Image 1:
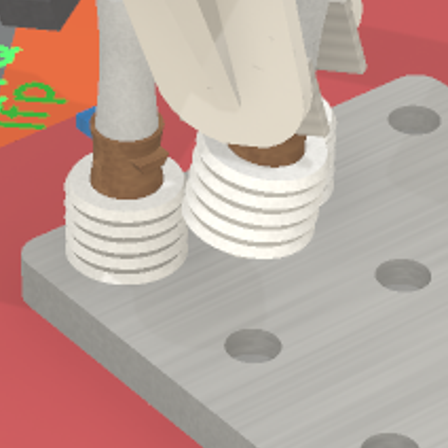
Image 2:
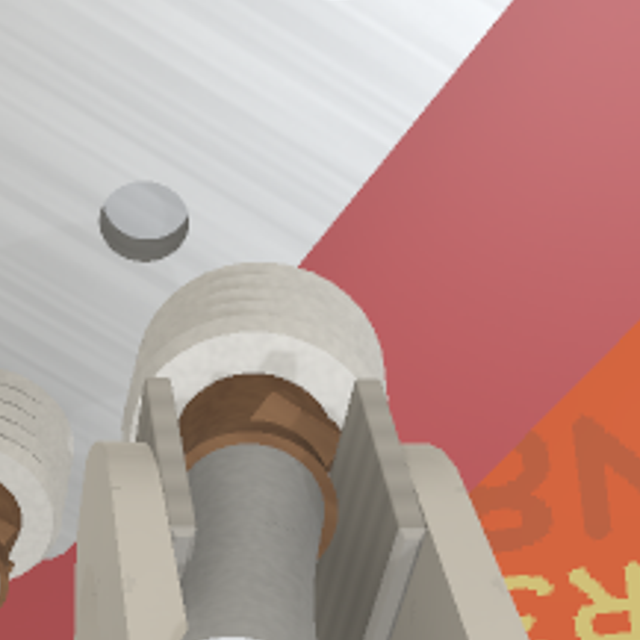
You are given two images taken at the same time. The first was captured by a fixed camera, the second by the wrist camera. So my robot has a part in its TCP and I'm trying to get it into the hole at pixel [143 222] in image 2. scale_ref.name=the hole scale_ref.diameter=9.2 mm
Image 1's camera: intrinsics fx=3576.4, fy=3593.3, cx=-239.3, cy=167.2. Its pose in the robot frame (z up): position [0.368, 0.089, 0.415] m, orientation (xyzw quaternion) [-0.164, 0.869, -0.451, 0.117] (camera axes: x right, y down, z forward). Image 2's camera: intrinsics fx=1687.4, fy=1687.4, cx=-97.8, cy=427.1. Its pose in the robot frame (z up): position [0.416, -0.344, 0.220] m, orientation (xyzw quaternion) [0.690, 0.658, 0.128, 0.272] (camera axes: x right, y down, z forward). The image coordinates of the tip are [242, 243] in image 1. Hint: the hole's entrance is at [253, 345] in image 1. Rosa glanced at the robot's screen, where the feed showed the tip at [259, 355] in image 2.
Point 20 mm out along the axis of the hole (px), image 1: [255, 244]
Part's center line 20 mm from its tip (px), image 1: [266, 138]
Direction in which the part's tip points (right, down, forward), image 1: [-0.10, 0.79, 0.60]
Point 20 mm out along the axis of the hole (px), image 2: [130, 317]
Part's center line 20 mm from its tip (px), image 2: [253, 450]
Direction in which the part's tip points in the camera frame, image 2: [0.21, -0.40, 0.89]
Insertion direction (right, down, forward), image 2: [0.18, -0.54, 0.82]
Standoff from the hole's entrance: 28.7 mm
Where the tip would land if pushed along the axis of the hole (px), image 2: [261, 210]
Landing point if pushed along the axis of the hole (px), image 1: [238, 390]
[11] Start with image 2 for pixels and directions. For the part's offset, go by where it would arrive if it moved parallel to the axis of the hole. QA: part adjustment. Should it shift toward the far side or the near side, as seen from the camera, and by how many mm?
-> Far side, 2.0 mm
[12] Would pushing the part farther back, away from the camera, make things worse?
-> No
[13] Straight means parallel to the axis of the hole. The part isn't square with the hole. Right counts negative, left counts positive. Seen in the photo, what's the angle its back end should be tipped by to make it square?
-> -2°
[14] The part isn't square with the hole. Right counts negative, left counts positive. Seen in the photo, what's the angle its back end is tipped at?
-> 2°
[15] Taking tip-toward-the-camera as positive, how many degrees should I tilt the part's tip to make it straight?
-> 9 degrees
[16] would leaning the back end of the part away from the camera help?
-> yes
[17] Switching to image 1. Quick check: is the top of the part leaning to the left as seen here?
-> No.
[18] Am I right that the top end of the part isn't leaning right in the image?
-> No
